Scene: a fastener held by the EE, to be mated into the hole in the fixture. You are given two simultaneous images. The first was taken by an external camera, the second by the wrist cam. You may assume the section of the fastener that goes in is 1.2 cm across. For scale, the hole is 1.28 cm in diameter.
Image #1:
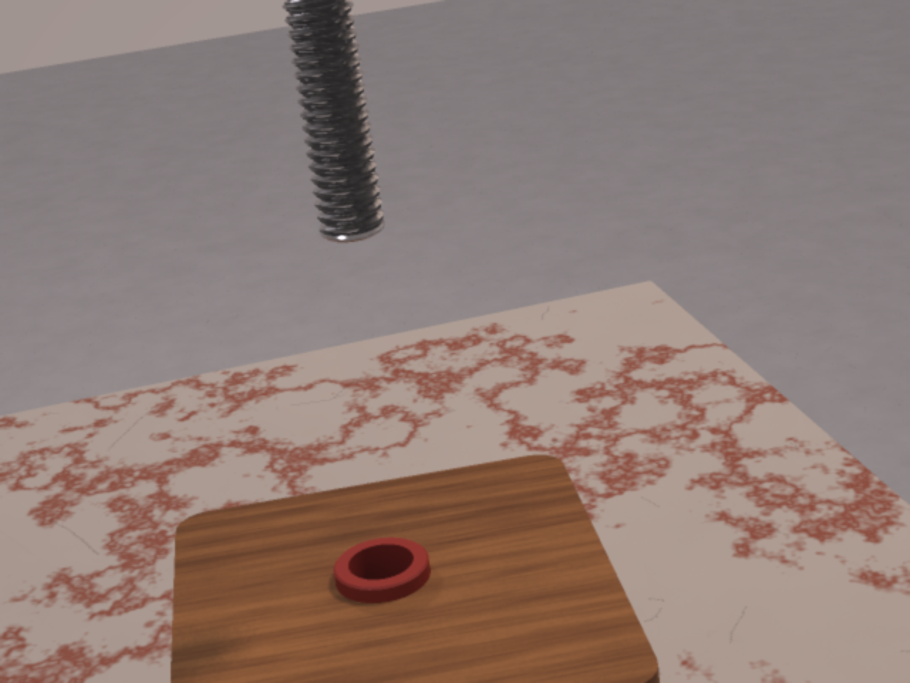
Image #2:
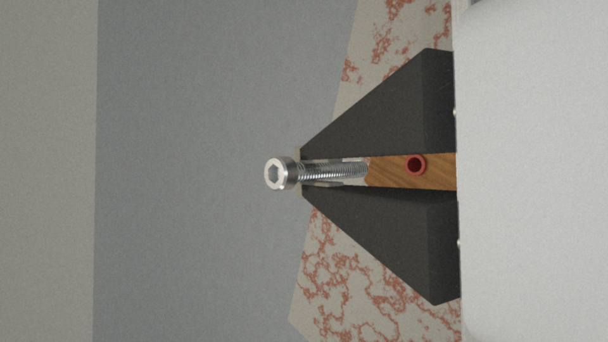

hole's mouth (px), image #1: x=380, y=561
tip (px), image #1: x=352, y=230
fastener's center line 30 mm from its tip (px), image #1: x=327, y=65
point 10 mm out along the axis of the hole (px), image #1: x=373, y=516
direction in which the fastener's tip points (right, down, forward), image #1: [0.11, 0.90, 0.42]
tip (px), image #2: x=361, y=169
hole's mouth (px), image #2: x=414, y=164
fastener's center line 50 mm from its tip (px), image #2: x=311, y=171
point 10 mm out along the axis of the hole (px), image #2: x=408, y=165
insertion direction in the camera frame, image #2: [0.71, -0.06, 0.70]
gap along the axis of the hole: 66.5 mm
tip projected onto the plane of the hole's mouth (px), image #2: x=409, y=164
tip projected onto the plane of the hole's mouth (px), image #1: x=400, y=552
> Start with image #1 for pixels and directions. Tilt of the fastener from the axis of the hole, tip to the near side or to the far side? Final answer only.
far side
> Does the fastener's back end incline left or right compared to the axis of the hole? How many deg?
left, 0.3 deg
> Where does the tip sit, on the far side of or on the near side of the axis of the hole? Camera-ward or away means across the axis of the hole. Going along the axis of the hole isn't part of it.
far side
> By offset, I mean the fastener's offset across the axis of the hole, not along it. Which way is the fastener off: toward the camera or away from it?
Away from the camera, 2.1 mm.
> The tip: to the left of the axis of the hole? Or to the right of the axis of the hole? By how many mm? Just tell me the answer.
right, 4.0 mm
